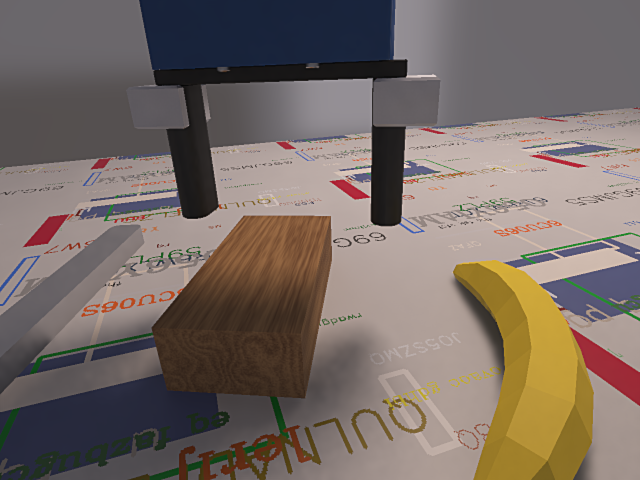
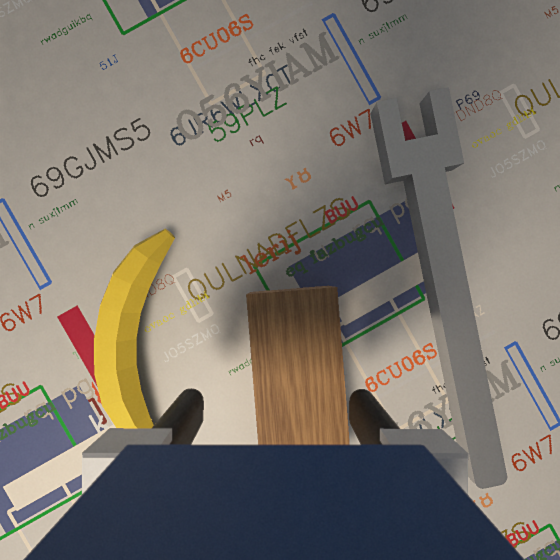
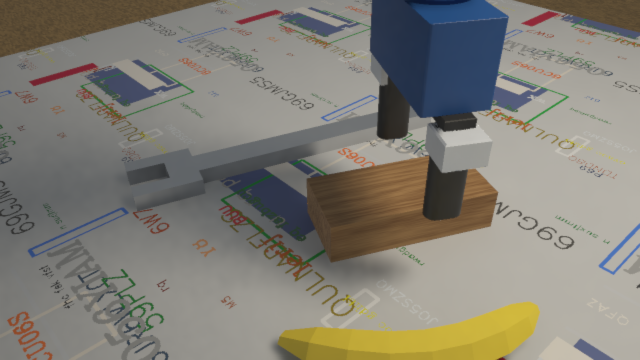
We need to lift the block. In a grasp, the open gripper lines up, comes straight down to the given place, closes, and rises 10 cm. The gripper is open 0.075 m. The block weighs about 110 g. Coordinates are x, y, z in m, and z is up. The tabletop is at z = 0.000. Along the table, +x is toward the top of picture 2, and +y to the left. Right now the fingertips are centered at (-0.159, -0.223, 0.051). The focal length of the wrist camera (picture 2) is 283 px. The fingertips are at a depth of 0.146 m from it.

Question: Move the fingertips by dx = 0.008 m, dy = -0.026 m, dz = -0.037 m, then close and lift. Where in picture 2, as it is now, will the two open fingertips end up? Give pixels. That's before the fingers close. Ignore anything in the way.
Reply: (258, 370) and (374, 370)

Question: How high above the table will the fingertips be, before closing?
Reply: 0.014 m

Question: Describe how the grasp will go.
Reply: A finger hits the block on the way in.

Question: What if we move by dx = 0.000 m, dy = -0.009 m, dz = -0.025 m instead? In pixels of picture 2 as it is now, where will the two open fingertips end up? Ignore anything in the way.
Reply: (229, 390) and (353, 390)

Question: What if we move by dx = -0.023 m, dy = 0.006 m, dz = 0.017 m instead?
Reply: (181, 476) and (344, 476)

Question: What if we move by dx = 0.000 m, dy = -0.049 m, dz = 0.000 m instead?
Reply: (299, 408) and (443, 409)

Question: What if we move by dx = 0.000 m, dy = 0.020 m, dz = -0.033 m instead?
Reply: (186, 384) and (304, 385)

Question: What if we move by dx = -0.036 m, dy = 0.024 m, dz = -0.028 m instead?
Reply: (177, 445) and (299, 445)

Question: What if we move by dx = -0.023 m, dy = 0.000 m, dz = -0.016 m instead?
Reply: (211, 436) and (341, 436)

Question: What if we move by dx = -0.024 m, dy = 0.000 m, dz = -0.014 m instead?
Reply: (210, 439) and (342, 439)

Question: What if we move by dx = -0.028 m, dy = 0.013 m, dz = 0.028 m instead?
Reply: (156, 506) and (335, 506)
